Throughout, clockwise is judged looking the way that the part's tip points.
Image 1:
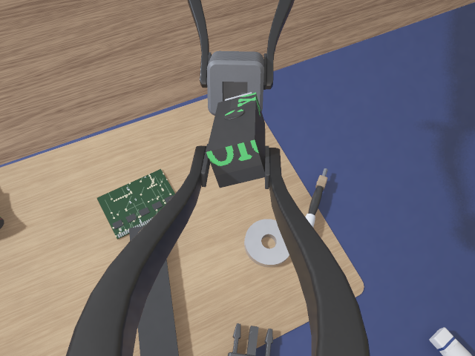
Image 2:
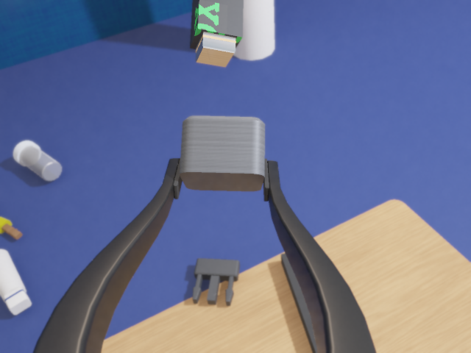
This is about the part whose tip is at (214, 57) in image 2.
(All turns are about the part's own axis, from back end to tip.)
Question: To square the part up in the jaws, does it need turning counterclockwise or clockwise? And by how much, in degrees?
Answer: clockwise, 17°
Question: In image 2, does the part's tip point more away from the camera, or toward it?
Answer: toward
